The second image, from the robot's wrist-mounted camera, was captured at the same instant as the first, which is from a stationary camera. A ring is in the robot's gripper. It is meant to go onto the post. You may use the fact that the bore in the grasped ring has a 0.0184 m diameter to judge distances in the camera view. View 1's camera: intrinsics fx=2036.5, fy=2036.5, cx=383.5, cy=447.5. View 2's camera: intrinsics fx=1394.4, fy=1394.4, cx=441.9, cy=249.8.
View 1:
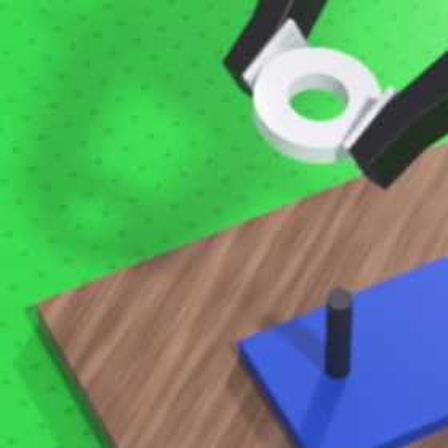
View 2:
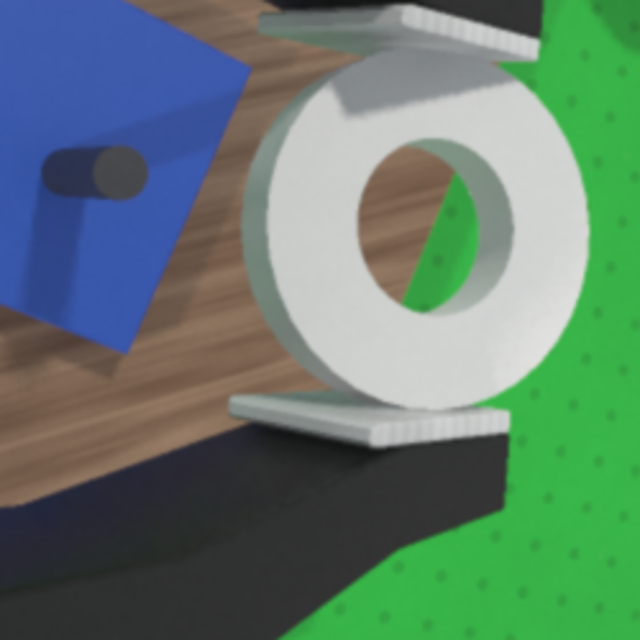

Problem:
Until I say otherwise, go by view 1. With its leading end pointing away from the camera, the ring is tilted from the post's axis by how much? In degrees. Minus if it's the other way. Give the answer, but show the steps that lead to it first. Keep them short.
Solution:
If it were straight, the ring would be seen about 43° from end-on
It's seen about 40° from end-on
Its rear end leans 43 - 40 = 3° closer to the camera, so its leading end points farther from the camera
=> 3
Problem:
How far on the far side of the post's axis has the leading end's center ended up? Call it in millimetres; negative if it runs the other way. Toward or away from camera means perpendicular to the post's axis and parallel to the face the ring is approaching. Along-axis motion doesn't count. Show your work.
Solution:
View 1: leading end at [316, 113], post at [339, 298]
View 2: leading end at [405, 230], post at [121, 173]
Let g be the gap along the axis, d the offset away from view 1's camera, and s the offset to the right in view 1
s ≈ -8.8 mm
In view 1 it looks 54.3 mm out along the axis: 0.62 g + 0.79 d + 0.01 s = 54.3
In view 2 it looks 29.7 mm out along the axis: 0.26 g - 0.78 d - 0.57 s = 29.7
Solving: g = 89.9 mm, d = -1.7 mm
=> -1.7
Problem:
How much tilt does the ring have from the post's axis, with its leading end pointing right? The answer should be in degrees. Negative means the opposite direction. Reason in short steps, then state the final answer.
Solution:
Leading end at [316, 113]
10 mm back along its center line: [318, 91]
If it were straight, that would be at [316, 89]
The difference has a component of 2.3 px right
At about 3.44 px/mm, that's 2.3 / 3.44 = 0.7 mm
Its rear end leans asin(0.7 / 10) = 4° that way, so its leading end points left
=> -4
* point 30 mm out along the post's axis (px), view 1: [341, 240]
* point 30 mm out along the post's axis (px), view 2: [176, 173]
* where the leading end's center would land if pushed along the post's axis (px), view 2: [161, 209]
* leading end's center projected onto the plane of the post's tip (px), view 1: [313, 302]
